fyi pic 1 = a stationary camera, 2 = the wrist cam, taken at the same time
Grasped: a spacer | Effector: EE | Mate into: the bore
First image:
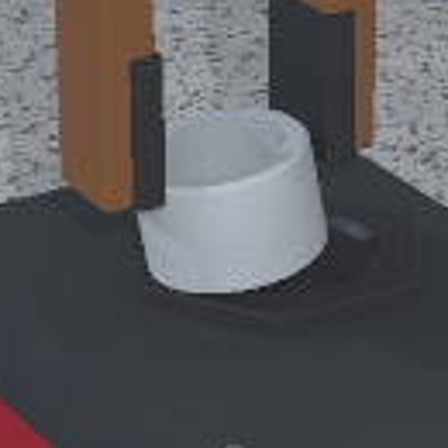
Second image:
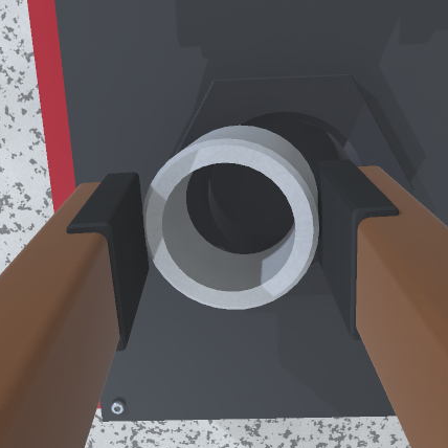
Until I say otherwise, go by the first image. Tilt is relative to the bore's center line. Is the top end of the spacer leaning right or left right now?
Left
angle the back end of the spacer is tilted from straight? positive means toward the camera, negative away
+3°
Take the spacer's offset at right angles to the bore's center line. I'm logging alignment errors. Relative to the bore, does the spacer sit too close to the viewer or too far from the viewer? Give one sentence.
It sits too close to the viewer.
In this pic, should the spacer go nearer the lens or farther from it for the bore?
Farther
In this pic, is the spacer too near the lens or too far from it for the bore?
Too near
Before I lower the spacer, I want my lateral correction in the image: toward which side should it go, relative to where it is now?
The right.
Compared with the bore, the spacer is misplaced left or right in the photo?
Left
